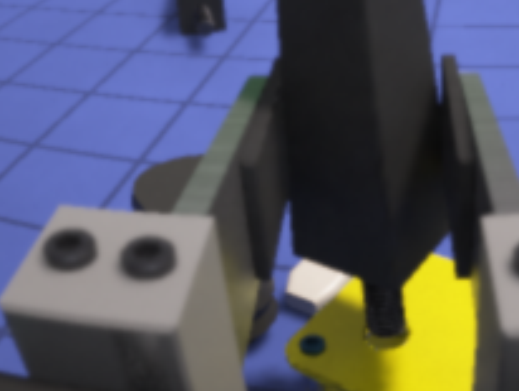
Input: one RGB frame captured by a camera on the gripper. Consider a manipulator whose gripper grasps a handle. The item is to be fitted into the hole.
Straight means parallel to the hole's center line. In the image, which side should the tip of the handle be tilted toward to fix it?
Left
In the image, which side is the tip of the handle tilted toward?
Right
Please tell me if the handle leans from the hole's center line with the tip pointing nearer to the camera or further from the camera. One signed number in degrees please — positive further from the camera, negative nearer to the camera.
0
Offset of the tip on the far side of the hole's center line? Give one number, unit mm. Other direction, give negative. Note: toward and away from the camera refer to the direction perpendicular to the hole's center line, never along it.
+2
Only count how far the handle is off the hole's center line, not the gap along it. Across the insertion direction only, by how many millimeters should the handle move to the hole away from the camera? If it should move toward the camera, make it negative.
-2 mm
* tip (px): (386, 325)
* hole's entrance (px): (386, 332)
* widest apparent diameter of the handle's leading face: 39 px
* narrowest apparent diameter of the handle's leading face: 26 px
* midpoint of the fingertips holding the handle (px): (366, 109)
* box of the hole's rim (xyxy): [364, 318, 409, 348]
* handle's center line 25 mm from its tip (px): (375, 229)
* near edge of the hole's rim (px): (387, 348)
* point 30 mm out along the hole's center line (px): (381, 214)
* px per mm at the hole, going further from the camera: 3.5
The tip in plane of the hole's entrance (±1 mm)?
yes
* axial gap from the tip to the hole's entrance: 0 mm
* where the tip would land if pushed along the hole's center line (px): (386, 326)
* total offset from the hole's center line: 2 mm
